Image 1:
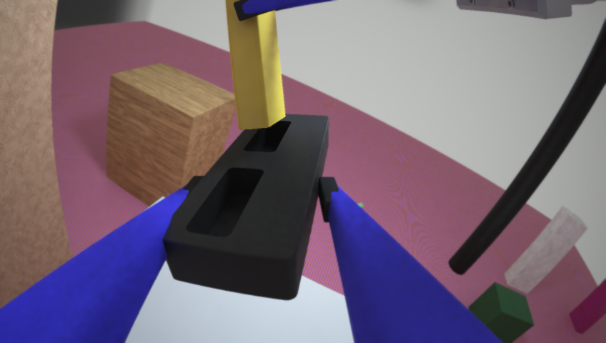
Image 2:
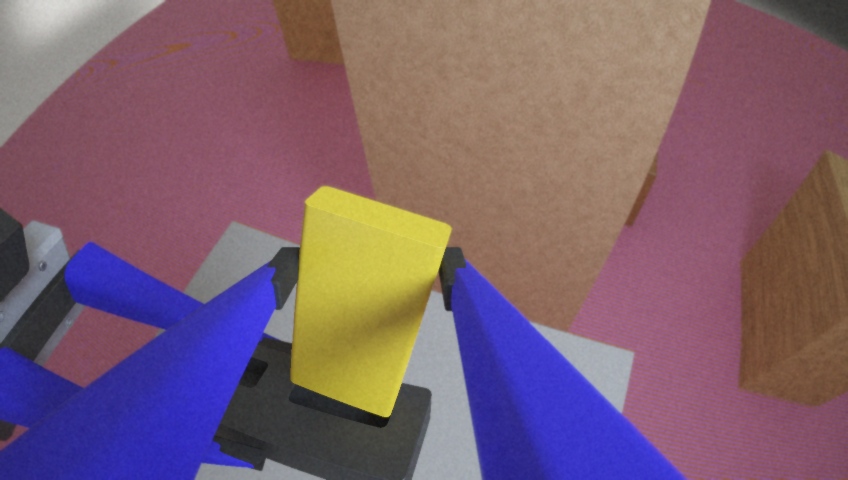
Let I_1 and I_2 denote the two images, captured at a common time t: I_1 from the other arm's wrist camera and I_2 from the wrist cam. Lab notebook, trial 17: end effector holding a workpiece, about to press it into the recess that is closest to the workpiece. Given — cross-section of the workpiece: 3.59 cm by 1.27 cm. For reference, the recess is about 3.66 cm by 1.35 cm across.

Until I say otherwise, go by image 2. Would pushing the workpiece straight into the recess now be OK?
Not yet. Swing the workpiece's tail end 13° left, pivoting on its tip. Move the workpiece 2 mm left and 2 mm closer to the camera. Then push it straight in.
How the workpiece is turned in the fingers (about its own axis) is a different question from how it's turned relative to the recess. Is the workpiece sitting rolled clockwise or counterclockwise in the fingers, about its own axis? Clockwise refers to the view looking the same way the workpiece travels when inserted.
clockwise
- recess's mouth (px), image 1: [269, 134]
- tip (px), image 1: [264, 122]
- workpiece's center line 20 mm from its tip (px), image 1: [259, 77]
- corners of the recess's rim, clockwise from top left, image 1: [265, 120], [292, 121], [274, 152], [241, 150]
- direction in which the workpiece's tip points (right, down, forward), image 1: [0.09, 0.96, 0.27]
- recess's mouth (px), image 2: [341, 400]
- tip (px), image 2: [344, 387]
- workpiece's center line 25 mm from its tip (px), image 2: [353, 336]
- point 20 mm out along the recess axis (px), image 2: [333, 364]
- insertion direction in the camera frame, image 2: [-0.02, 0.83, 0.55]
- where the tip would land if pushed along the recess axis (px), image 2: [345, 395]
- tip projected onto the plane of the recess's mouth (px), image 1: [265, 133]
